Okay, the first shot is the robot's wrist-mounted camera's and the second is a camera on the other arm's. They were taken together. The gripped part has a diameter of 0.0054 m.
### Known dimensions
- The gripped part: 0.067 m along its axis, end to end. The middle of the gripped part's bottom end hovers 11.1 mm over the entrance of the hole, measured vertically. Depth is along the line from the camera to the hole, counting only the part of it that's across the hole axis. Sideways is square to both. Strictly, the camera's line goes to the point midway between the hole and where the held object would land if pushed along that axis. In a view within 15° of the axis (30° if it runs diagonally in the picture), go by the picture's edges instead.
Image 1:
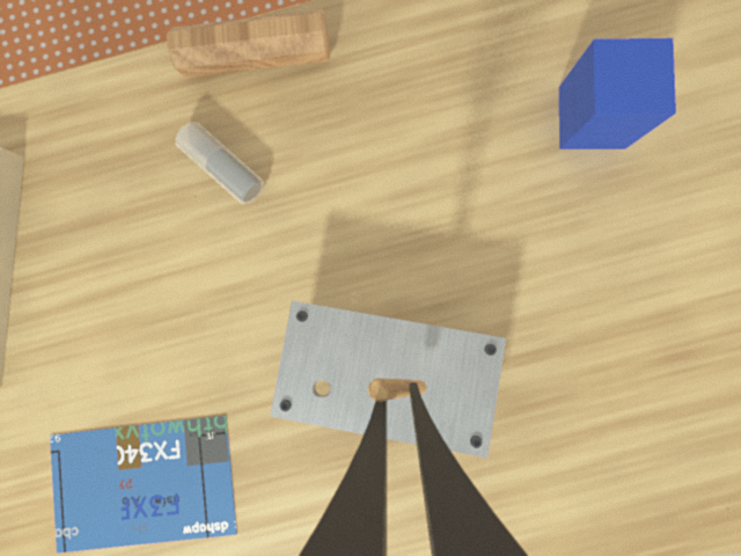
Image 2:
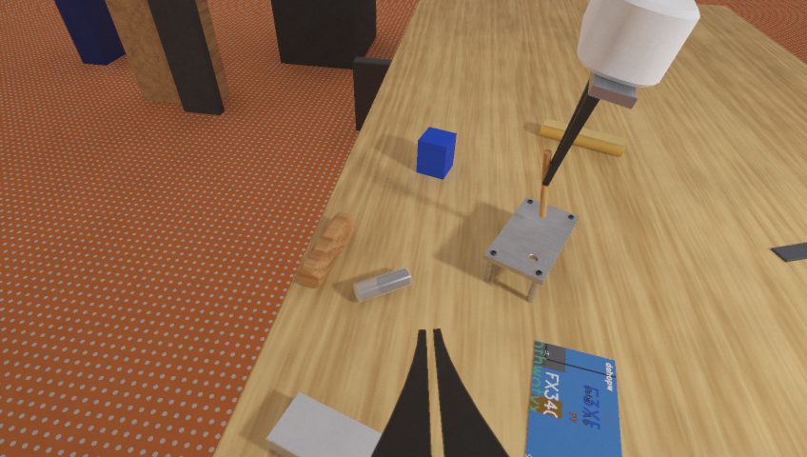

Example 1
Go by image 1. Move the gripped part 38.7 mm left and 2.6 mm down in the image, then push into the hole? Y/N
No. Tilt the gripped part's back end 12° right and 8° down in the image, pivoting on its leading end. Then make that move, and guide it straight in.
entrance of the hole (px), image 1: (321,388)
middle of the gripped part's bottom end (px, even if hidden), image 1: (419,387)
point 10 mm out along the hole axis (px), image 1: (317,393)
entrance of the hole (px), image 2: (533,257)
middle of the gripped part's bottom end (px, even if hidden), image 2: (542,215)
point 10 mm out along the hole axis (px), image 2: (536,248)
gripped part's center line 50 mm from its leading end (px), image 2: (546,169)
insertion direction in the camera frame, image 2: [-0.03, 0.74, 0.67]
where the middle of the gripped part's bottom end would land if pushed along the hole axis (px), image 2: (539,226)
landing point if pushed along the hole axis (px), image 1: (418,382)
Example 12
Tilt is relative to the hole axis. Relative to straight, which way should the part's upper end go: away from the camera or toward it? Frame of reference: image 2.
Its upper end should go away from the camera.
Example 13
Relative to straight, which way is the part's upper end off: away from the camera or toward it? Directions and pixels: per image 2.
Its upper end is off toward the camera.
